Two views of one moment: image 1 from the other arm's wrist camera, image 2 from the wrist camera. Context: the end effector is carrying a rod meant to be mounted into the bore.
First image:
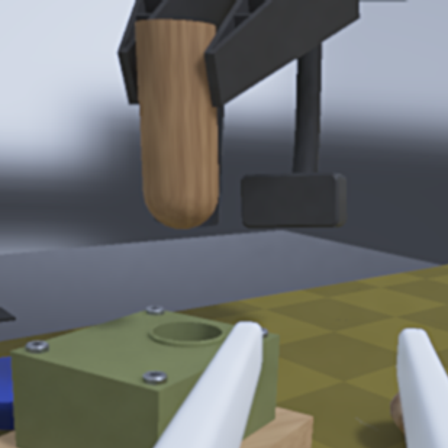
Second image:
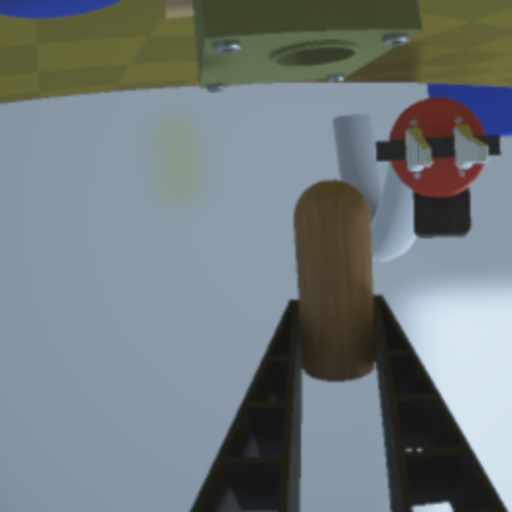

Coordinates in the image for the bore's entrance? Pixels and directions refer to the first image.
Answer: (187, 331)
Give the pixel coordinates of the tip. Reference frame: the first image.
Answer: (182, 228)
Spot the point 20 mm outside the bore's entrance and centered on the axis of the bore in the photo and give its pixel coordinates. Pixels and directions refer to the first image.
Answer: (188, 273)
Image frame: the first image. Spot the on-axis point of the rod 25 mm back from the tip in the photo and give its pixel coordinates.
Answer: (179, 146)
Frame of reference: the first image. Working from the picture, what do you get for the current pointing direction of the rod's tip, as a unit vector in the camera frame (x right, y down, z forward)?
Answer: [-0.02, 0.96, 0.29]
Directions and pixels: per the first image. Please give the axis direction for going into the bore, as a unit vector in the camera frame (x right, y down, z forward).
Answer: [-0.07, 0.95, 0.30]
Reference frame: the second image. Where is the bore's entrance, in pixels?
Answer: (315, 57)
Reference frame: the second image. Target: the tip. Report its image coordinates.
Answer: (329, 180)
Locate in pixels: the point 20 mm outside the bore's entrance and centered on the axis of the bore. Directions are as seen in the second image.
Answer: (323, 125)
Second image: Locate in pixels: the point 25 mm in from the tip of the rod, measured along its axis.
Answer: (334, 262)
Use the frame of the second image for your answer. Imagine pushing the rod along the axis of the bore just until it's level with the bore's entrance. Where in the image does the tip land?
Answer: (316, 61)
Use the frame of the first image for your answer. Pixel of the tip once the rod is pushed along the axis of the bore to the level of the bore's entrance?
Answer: (180, 336)
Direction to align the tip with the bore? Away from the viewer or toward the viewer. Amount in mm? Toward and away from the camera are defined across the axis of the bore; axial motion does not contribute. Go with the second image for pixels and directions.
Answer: 6.7 mm toward
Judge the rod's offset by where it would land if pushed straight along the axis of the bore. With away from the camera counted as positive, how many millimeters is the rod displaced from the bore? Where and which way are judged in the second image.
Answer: 6.7 mm
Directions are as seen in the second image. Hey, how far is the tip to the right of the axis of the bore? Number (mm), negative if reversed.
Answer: +0.1
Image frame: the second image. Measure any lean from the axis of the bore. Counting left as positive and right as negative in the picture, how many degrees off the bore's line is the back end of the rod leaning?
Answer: 3°
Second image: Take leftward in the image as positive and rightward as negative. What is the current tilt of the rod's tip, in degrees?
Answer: -3°
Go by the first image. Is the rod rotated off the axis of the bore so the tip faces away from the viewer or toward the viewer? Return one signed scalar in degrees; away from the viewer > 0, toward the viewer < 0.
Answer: -1
